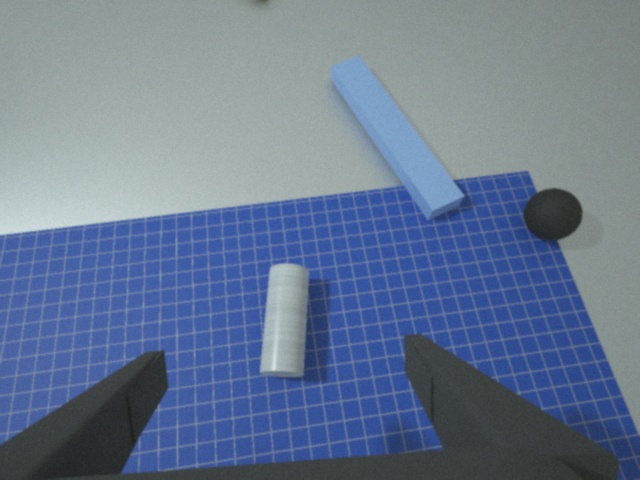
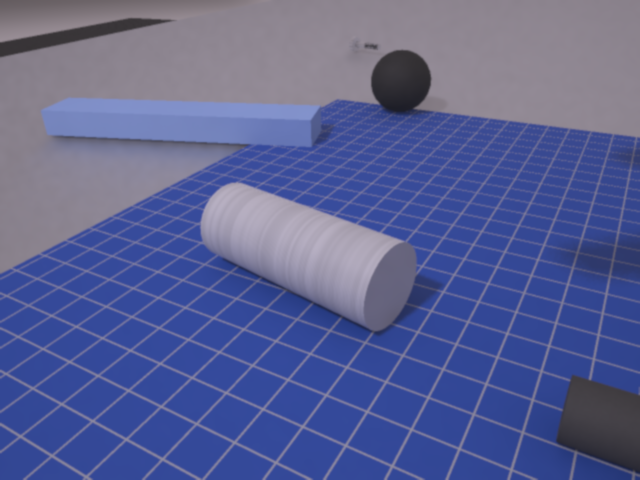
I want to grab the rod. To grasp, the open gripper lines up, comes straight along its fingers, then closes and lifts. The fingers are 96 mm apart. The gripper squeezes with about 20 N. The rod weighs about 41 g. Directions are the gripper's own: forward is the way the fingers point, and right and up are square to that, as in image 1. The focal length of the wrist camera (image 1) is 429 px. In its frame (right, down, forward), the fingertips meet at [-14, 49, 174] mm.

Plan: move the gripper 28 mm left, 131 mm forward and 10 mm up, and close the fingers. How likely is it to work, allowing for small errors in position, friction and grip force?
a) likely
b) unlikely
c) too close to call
b

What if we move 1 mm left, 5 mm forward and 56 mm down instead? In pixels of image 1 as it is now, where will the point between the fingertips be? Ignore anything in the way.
[291, 475]

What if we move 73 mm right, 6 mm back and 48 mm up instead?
[471, 237]

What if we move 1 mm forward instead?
[286, 360]

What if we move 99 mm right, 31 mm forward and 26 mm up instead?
[494, 267]
